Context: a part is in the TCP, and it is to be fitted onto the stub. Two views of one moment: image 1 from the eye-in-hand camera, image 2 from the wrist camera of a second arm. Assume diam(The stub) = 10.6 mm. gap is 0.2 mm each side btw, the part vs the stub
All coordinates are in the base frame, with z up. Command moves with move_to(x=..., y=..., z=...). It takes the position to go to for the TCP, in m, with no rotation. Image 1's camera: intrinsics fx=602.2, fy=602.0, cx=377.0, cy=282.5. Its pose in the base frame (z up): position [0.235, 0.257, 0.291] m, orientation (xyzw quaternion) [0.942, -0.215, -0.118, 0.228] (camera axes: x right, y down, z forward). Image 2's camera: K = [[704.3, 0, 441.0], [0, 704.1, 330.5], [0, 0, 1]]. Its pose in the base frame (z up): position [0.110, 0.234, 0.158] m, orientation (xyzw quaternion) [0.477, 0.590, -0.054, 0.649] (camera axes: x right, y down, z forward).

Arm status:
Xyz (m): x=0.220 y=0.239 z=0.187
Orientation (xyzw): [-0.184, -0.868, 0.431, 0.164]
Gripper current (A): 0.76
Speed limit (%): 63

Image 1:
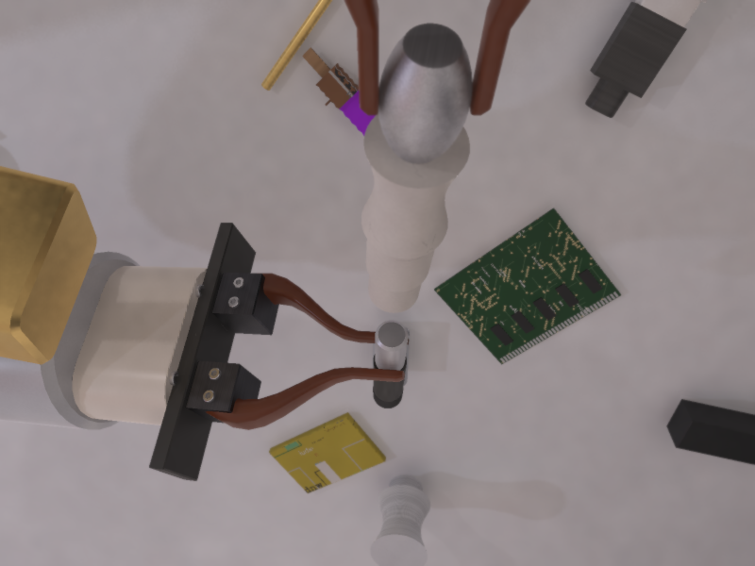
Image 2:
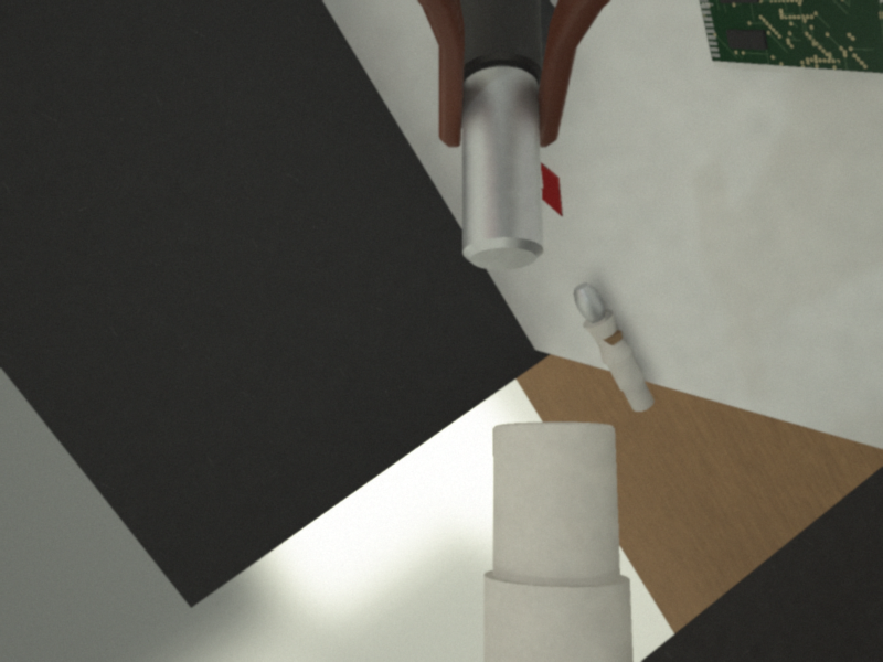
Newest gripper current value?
0.76 A
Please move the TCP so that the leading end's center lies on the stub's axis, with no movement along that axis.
move_to(x=0.219, y=0.236, z=0.192)
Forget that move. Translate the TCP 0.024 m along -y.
move_to(x=0.220, y=0.215, z=0.187)
